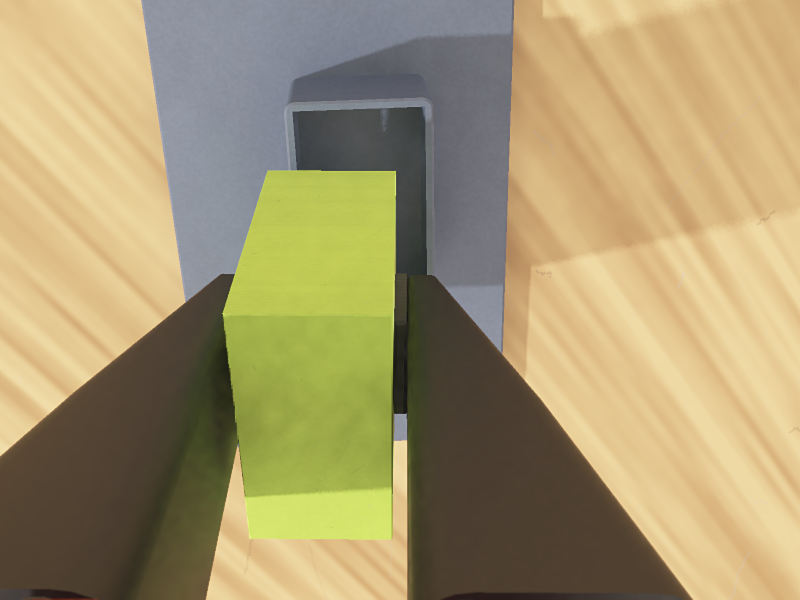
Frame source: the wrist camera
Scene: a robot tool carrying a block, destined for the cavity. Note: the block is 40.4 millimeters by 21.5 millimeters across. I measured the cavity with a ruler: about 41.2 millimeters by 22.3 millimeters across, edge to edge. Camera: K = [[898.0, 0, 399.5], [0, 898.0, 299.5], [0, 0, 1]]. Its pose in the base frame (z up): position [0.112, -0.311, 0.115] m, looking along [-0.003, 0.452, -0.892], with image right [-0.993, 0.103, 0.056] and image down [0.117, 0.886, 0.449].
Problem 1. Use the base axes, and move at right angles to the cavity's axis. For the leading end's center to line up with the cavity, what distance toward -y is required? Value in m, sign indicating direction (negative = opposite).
0.008
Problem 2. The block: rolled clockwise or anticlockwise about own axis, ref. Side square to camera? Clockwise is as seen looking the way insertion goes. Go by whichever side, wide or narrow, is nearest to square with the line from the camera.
anticlockwise
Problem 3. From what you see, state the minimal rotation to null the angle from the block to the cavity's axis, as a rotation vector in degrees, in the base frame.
[5, -4, 0]
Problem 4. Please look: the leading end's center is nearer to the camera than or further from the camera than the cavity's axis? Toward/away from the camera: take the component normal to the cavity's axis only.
further
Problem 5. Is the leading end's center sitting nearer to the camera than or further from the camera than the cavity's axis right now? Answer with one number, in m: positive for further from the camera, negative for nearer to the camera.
0.009
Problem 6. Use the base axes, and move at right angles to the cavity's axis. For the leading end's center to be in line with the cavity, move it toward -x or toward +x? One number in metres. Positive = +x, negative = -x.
-0.006
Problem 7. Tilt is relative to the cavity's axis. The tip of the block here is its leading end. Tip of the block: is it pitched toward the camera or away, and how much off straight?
Toward, 5.6°
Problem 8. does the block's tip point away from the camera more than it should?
no
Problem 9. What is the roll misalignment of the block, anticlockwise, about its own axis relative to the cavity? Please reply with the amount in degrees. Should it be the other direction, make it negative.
-1.5
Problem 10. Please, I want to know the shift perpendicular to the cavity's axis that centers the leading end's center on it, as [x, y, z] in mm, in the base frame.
[-6.1, -8.0, 0.0]
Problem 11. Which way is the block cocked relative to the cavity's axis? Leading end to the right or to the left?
right
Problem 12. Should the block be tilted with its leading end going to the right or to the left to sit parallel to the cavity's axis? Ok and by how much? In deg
left, 3.4°
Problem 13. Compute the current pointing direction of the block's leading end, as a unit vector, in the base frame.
[-0.07, -0.09, -0.99]
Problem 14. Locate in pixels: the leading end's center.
(335, 274)
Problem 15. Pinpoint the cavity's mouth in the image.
(364, 223)
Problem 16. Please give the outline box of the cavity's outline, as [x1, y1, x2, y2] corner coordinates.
[292, 106, 427, 327]
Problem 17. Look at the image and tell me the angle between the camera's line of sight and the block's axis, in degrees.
30.9°
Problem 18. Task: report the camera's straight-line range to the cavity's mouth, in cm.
16.1 cm
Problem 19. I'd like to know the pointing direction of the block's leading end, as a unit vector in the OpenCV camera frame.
[0.00, -0.53, 0.85]
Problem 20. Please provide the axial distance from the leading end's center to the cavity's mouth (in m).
0.003 m
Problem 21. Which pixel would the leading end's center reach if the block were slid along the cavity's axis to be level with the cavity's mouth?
(335, 267)
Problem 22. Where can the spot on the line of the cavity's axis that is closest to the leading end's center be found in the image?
(364, 228)
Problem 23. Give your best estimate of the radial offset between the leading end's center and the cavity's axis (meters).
0.010 m
